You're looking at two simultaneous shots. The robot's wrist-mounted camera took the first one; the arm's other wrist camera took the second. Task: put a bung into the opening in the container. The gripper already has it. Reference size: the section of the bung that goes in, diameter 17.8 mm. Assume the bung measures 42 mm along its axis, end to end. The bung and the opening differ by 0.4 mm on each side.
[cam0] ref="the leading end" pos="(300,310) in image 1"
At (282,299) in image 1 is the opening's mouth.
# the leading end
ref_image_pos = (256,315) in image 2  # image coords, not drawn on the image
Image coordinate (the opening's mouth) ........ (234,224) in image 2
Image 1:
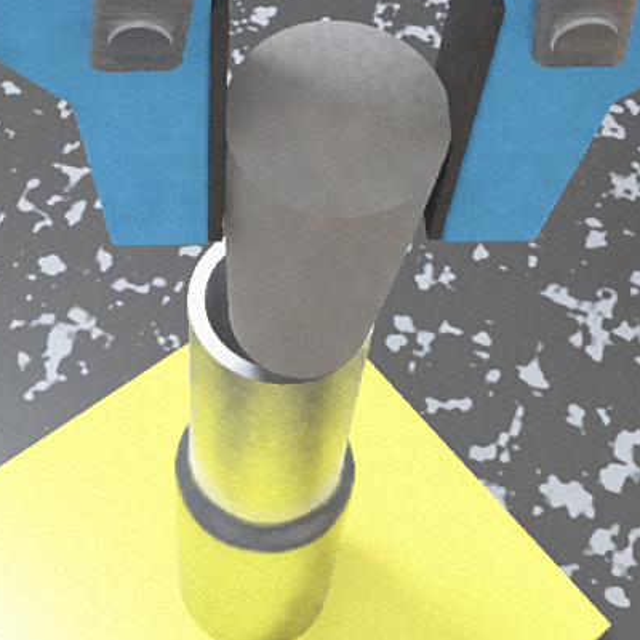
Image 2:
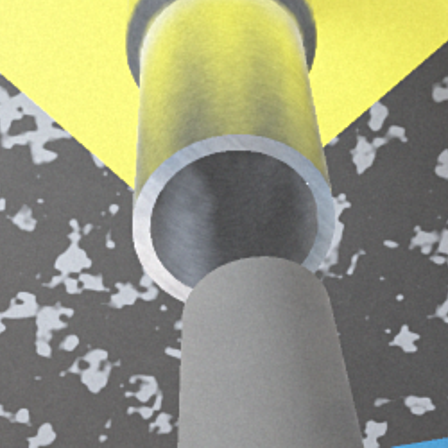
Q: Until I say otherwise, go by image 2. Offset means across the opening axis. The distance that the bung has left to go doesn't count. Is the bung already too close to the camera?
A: No
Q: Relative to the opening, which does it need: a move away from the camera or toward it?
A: toward
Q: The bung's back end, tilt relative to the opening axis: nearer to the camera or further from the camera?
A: further
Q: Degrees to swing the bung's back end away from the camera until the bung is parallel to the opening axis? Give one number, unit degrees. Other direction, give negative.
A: -7.5
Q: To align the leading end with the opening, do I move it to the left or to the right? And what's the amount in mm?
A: 1.6 mm left
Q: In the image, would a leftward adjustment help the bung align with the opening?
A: Yes
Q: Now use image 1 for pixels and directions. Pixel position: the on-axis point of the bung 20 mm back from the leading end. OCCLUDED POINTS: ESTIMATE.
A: (315,231)
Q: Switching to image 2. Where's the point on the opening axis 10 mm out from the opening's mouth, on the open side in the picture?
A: (238,274)
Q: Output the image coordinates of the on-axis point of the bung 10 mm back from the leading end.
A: (263,383)
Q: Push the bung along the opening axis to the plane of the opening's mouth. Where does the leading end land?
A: (253,271)
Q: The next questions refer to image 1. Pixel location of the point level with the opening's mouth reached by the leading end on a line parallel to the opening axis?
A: (295,346)
